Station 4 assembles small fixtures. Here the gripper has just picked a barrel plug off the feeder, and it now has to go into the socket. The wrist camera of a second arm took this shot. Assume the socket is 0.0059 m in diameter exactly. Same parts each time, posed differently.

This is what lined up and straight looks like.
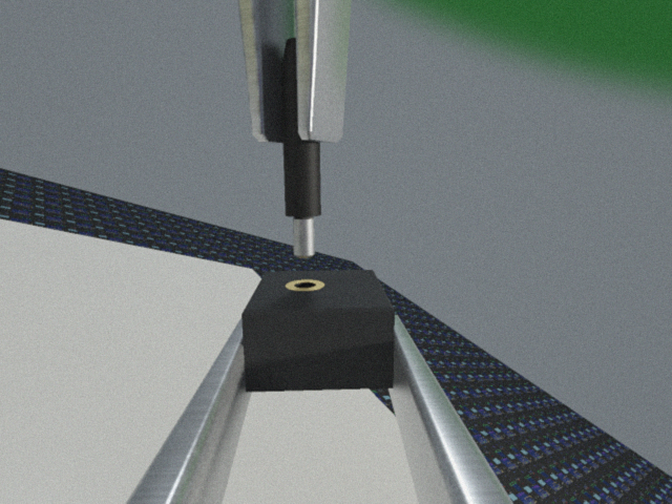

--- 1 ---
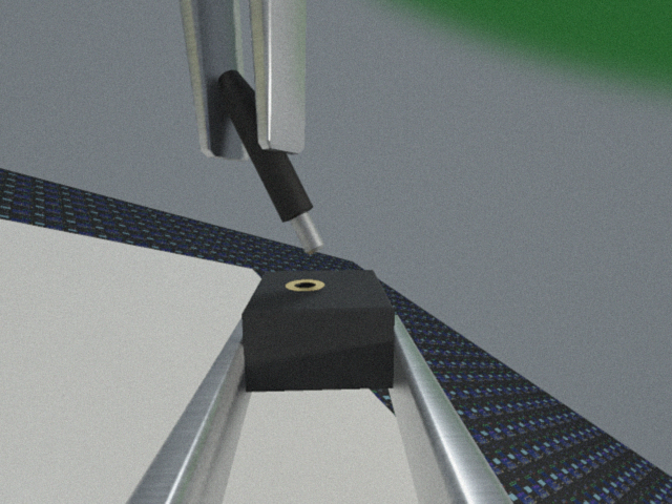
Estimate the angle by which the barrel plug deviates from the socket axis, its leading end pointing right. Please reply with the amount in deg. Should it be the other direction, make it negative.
25

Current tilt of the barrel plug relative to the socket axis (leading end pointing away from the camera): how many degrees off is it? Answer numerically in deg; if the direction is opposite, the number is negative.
-15
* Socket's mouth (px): [305, 285]
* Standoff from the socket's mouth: 9.1 mm

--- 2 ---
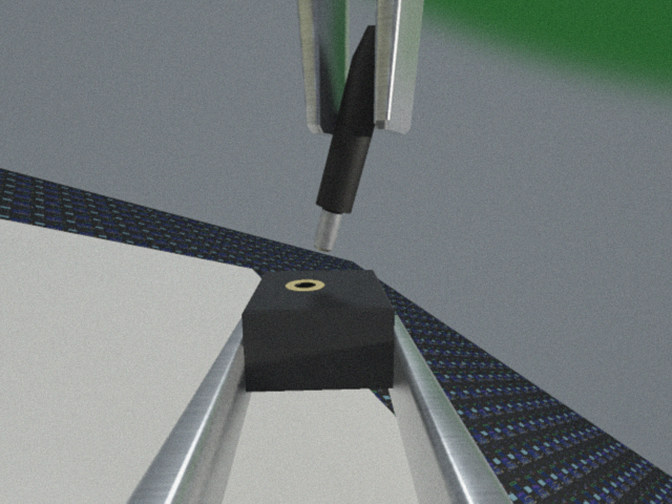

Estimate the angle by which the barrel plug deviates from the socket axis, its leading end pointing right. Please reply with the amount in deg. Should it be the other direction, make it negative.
-15

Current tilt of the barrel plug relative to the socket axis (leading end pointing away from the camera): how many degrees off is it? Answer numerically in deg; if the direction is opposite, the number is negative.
4
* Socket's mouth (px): [305, 285]
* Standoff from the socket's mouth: 10.2 mm

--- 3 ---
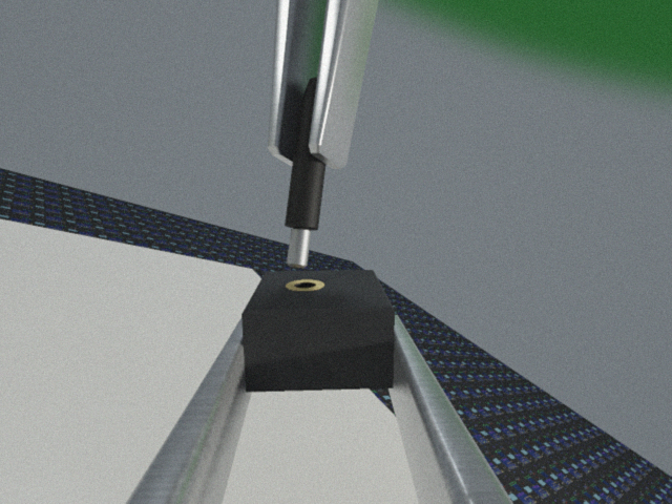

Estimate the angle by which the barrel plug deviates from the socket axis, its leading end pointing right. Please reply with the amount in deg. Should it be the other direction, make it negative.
-9

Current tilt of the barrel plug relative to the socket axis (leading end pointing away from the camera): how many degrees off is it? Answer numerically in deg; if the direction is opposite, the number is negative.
-15
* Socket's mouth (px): [305, 285]
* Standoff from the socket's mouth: 4.3 mm

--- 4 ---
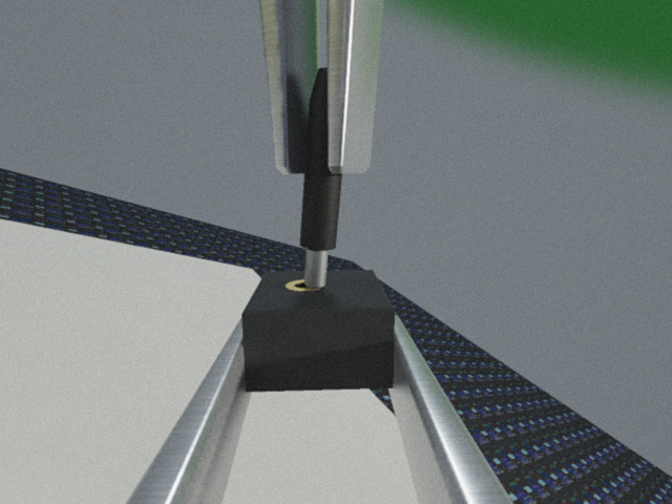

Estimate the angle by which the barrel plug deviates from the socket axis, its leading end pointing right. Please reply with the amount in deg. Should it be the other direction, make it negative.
-5

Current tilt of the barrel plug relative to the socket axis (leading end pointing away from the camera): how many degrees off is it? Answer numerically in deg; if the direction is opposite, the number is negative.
3
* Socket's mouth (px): [305, 285]
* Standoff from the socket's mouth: 0.4 mm

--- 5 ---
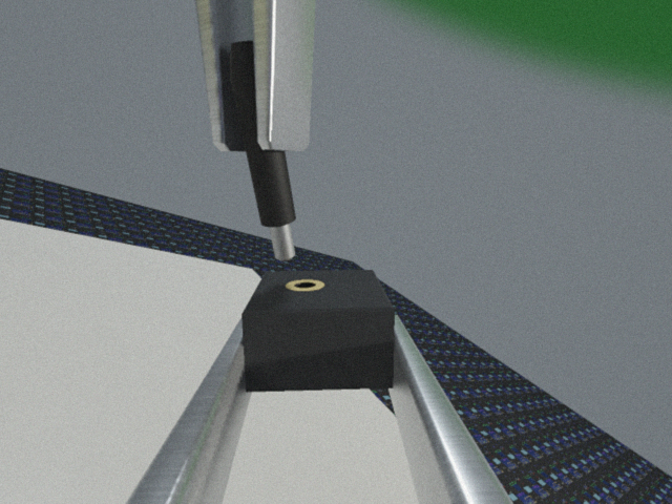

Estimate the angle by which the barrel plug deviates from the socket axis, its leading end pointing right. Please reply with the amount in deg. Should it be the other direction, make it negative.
8

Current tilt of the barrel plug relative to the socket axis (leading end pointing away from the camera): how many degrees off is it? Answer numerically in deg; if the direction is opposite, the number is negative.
13
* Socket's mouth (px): [305, 285]
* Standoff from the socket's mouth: 6.8 mm

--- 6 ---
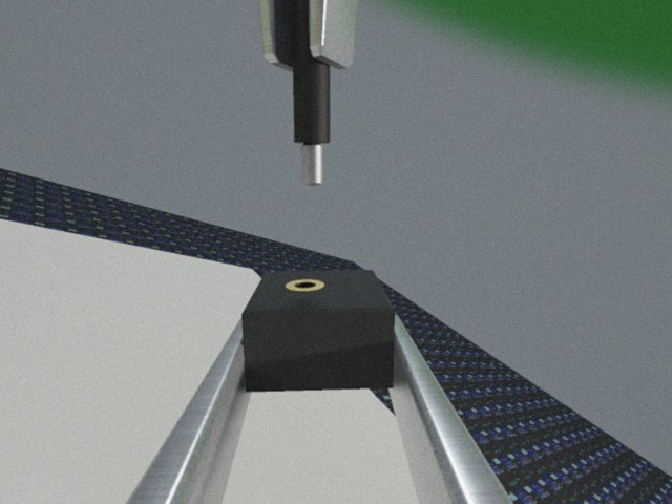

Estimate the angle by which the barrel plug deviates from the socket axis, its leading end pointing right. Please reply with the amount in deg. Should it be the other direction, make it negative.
-1

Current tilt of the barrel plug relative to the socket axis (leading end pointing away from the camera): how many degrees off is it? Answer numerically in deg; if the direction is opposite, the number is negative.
1
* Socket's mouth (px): [305, 285]
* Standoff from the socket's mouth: 26.2 mm

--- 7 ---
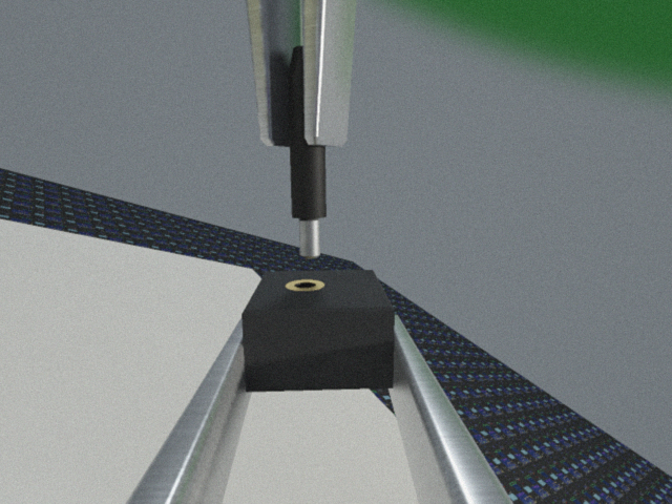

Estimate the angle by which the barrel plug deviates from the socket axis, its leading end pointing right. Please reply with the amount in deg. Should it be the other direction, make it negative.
0

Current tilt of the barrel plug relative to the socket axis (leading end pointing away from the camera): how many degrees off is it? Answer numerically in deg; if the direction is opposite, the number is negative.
0
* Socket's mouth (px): [305, 285]
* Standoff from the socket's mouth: 7.0 mm
